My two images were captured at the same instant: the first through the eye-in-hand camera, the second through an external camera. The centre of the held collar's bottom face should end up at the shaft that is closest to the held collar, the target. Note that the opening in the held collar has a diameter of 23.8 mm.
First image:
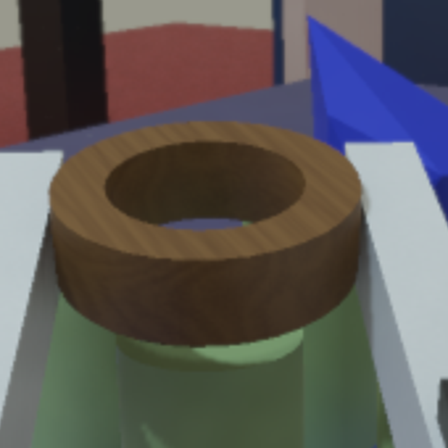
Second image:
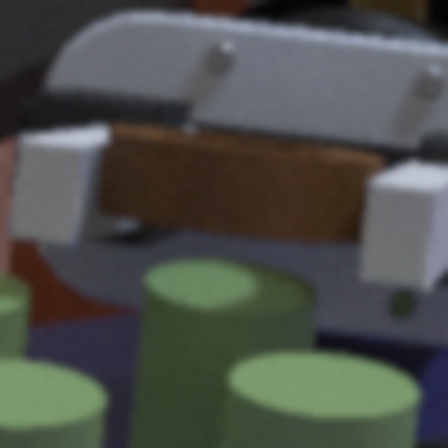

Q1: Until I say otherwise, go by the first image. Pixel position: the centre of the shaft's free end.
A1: (209, 333)
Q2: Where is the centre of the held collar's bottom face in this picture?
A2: (207, 263)
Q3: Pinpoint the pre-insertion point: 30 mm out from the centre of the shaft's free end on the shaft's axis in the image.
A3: (201, 93)
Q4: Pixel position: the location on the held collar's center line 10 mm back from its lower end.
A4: (205, 190)
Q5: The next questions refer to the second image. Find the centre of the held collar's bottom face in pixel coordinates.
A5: (236, 226)
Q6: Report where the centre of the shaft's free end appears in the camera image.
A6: (232, 285)
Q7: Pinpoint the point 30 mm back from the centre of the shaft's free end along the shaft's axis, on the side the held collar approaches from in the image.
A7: (253, 68)
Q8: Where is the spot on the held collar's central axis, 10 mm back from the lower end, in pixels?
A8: (245, 151)
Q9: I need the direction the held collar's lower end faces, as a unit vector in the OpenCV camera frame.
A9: [-0.12, 0.99, -0.03]
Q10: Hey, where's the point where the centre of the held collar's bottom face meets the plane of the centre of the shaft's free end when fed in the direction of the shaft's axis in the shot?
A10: (230, 288)
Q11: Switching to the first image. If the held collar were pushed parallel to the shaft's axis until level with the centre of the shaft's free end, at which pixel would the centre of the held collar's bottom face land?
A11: (209, 329)
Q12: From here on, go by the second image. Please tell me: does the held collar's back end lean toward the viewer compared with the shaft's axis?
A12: No
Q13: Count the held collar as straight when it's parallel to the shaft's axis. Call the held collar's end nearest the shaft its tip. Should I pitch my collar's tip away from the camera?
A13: Yes.
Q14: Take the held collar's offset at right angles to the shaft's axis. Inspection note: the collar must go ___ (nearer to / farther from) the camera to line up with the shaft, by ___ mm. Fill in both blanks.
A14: Farther from, 1.4 mm
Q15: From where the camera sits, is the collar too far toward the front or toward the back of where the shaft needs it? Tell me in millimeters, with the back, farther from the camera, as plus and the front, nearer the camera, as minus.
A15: -1.4 mm
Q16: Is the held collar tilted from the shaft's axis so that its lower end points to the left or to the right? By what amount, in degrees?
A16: 1.3° left
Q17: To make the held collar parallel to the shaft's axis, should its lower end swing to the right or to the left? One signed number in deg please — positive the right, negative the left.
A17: 1.3
